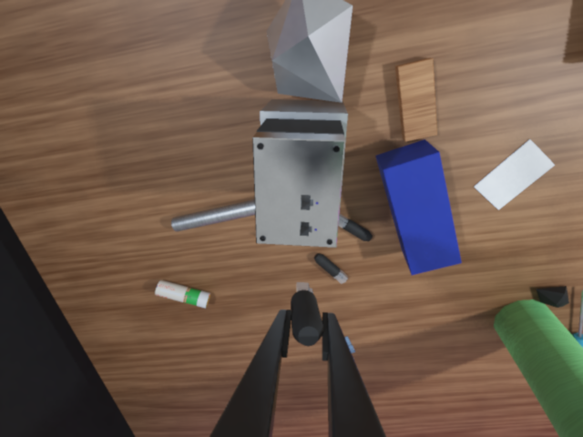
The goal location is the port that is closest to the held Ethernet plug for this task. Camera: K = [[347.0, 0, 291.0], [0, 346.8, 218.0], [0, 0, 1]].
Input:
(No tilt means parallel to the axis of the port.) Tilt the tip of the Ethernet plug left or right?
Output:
Right
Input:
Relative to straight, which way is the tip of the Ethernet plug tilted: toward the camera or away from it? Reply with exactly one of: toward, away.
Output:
away
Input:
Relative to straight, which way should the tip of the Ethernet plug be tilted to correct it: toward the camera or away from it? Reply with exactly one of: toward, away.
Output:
toward
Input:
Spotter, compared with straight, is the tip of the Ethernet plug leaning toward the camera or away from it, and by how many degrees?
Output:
Away from the camera, 18°
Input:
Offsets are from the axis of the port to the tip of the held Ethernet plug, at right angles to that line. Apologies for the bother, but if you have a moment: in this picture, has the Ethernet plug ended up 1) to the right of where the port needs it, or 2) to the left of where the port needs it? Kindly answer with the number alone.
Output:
1
